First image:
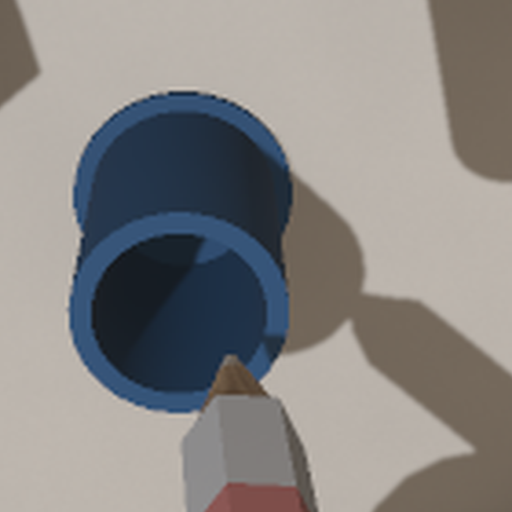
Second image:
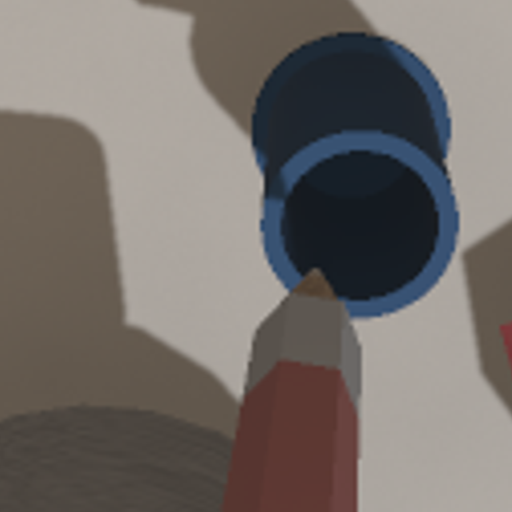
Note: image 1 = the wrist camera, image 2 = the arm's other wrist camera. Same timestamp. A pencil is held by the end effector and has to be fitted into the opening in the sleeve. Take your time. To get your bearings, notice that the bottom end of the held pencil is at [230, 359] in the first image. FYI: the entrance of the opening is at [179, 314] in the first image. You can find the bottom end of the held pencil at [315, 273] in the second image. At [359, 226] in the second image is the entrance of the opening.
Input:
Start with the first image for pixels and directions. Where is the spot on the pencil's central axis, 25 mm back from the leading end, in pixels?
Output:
[247, 475]
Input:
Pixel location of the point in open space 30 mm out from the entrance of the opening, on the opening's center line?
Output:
[175, 441]
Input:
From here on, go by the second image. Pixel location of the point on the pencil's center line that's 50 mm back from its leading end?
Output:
[292, 483]
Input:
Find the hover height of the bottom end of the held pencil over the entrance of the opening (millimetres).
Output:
14 mm
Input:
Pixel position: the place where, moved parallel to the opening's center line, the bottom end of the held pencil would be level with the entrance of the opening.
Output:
[314, 231]
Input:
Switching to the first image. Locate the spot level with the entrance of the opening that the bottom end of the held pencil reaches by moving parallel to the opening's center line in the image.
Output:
[228, 305]
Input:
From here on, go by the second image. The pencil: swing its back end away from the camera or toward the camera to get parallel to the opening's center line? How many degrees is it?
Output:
0°
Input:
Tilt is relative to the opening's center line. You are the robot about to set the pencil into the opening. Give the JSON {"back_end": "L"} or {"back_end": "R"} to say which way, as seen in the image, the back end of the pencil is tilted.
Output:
{"back_end": "L"}
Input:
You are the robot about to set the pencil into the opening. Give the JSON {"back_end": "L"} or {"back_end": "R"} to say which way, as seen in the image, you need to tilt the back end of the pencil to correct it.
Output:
{"back_end": "R"}
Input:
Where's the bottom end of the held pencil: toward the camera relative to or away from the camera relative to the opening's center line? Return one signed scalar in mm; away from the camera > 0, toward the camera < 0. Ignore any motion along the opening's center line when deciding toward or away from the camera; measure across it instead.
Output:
0
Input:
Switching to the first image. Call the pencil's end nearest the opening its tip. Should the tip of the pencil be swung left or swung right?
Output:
It should be swung right.
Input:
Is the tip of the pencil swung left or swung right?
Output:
It's swung left.
